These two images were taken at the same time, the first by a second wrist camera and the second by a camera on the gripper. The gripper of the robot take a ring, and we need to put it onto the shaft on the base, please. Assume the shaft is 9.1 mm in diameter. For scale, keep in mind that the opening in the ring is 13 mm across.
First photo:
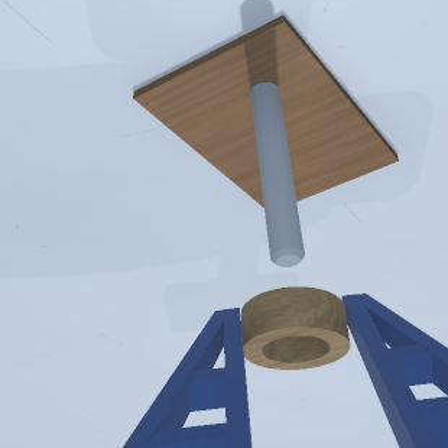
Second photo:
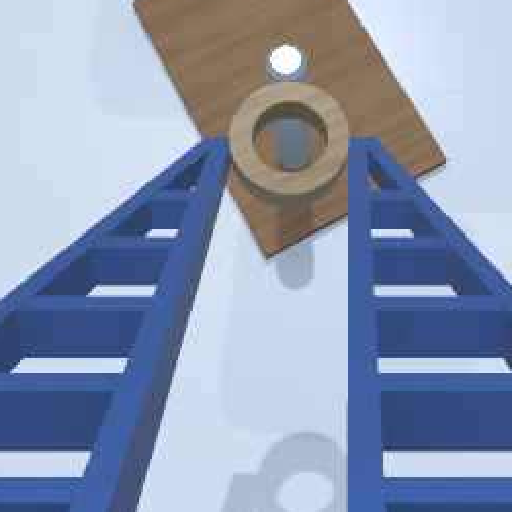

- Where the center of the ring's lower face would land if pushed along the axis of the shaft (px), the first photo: [277, 195]
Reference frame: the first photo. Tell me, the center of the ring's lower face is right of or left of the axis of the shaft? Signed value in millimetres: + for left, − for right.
1
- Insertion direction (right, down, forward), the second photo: [-0.02, 0.43, 0.90]
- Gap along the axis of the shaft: 27 mm
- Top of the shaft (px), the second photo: [286, 59]
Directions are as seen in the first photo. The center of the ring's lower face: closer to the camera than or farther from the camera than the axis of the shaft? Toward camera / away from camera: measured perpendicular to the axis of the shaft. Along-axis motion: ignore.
Closer
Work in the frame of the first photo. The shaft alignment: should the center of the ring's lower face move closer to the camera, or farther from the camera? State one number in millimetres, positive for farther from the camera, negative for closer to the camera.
31
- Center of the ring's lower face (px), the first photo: [292, 309]
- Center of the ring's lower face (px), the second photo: [289, 152]
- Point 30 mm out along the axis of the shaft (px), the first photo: [305, 382]
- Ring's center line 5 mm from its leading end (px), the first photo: [294, 335]
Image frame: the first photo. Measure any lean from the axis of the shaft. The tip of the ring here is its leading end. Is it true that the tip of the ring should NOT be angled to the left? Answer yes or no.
no
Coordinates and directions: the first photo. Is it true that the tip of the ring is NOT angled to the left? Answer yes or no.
yes
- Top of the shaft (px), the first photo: [288, 261]
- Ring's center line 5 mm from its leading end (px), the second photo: [289, 142]
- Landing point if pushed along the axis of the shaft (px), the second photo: [293, 197]
